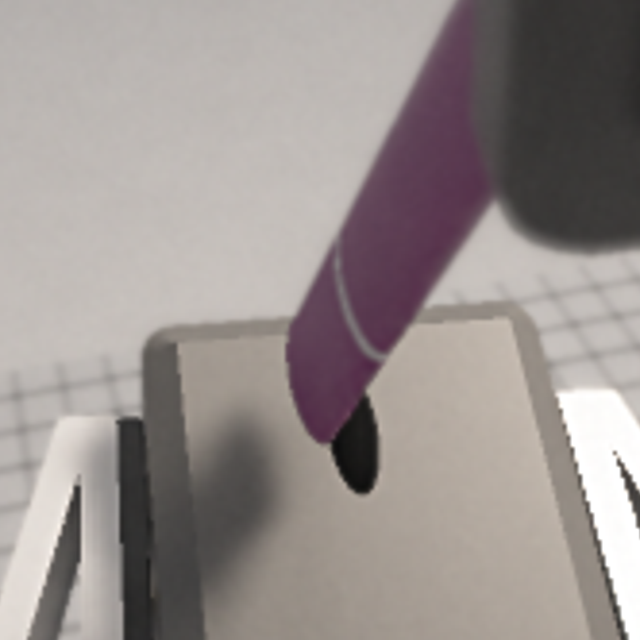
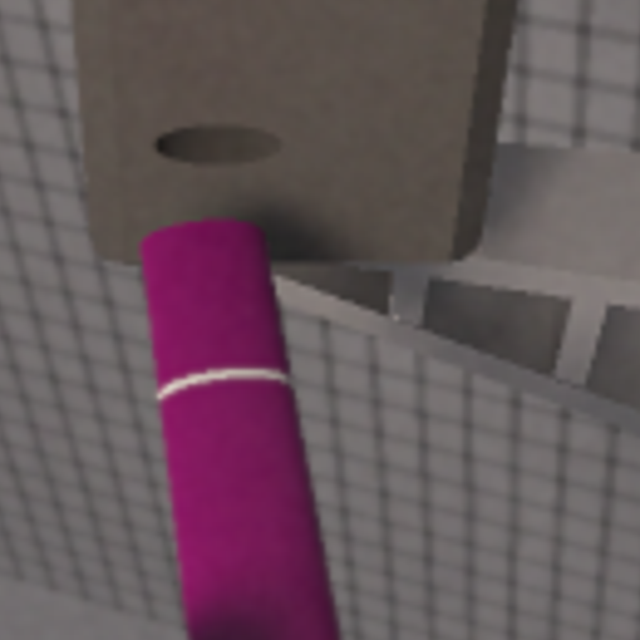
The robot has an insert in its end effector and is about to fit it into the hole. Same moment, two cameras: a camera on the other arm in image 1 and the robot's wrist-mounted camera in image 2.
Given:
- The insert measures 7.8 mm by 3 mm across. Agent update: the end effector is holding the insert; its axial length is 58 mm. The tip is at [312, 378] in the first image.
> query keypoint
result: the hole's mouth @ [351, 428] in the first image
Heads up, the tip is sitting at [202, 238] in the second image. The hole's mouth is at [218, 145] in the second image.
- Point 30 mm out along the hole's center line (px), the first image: [414, 170]
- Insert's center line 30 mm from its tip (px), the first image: [451, 140]
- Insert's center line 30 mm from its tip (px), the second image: [258, 596]
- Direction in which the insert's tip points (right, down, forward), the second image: [-0.12, -0.77, 0.62]
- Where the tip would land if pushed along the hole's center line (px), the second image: [201, 178]
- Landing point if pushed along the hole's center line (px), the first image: [305, 414]
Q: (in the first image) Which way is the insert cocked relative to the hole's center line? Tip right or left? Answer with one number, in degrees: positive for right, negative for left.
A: -8
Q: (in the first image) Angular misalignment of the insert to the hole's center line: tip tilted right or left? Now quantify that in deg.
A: Left, 8°
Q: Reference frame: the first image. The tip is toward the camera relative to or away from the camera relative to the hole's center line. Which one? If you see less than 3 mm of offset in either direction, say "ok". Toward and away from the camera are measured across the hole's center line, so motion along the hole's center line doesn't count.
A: ok
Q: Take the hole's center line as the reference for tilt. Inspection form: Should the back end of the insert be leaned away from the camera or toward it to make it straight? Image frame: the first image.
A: The back end should be leaned 3° away from the camera.
